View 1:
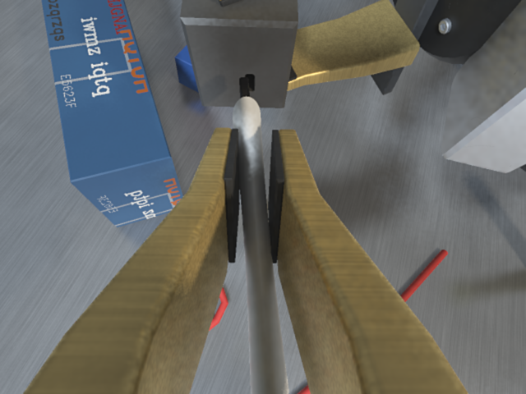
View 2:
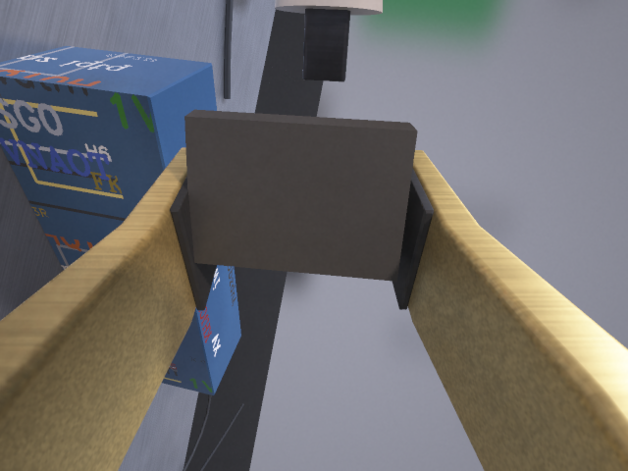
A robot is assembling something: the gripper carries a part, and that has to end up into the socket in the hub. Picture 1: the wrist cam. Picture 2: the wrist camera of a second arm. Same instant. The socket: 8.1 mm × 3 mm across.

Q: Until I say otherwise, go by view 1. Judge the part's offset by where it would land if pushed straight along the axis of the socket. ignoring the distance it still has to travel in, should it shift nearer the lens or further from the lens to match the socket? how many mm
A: further from the lens, 6.5 mm

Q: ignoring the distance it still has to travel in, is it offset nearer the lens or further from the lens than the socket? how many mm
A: nearer the lens, 6.5 mm

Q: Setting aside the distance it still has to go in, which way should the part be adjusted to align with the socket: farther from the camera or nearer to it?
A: Farther

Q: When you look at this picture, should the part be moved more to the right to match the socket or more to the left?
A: right

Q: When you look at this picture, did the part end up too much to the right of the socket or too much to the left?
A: left

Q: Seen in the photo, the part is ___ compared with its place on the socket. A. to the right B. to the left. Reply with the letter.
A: B

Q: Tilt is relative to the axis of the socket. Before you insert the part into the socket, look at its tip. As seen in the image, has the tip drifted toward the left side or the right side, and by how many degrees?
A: The left side, 6 degrees

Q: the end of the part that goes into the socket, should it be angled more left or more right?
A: right

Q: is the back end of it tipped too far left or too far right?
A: right
